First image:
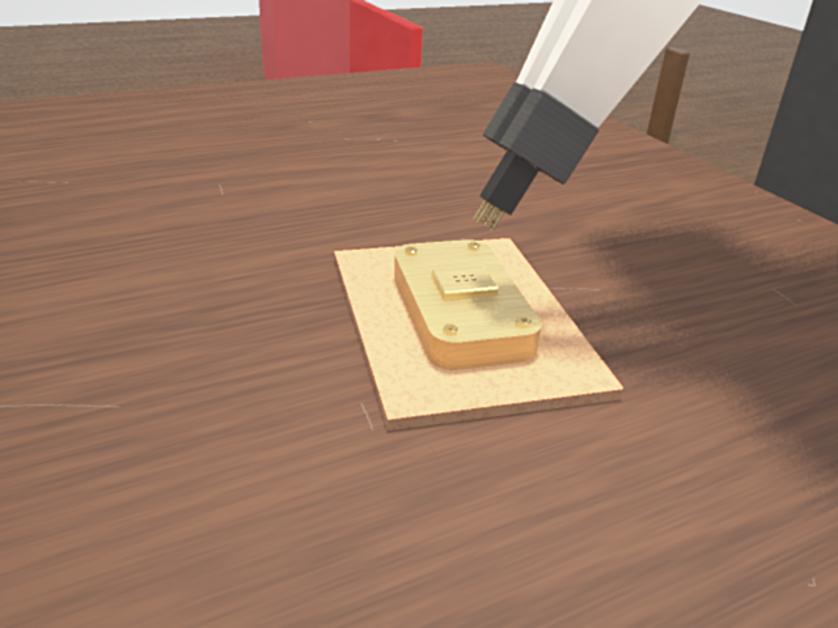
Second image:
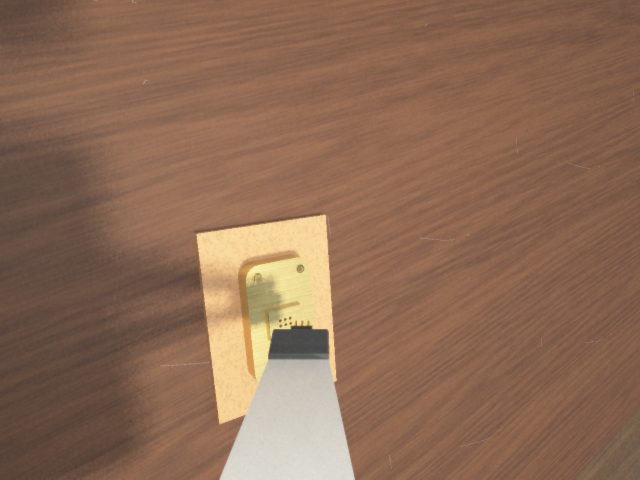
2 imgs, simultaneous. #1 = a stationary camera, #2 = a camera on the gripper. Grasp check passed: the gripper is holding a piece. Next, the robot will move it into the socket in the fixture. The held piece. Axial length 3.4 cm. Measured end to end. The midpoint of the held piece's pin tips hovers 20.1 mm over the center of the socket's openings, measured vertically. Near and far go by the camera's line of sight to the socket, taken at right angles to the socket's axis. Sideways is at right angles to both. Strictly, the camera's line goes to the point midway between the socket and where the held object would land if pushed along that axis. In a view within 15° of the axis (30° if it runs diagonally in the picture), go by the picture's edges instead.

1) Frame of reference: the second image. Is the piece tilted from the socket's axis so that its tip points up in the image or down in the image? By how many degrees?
27 degrees up

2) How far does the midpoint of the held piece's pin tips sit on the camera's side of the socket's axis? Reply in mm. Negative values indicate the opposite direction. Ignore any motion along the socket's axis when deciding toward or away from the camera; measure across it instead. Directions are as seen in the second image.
5.2

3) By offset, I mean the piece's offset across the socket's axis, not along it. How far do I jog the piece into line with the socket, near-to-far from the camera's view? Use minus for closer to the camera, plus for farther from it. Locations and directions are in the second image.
+5.2 mm

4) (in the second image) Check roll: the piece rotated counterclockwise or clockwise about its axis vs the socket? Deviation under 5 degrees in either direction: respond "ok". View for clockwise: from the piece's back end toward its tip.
ok

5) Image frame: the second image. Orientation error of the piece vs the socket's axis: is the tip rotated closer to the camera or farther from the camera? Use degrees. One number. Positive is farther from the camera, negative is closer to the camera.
20

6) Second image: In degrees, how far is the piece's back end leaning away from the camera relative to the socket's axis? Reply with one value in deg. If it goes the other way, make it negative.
-20
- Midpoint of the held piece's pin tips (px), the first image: (483,224)
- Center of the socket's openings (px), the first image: (464,277)
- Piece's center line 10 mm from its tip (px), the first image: (502,193)
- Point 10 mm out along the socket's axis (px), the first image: (467,248)
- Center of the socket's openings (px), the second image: (285,322)
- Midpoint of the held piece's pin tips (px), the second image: (302,324)
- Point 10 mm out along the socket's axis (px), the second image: (295,328)
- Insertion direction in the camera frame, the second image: [-0.52, -0.12, 0.85]
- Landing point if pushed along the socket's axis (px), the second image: (280,311)
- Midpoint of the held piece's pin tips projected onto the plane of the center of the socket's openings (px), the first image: (476,286)

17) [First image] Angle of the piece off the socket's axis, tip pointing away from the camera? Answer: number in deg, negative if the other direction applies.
-20

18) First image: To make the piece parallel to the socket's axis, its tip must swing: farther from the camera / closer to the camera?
Farther
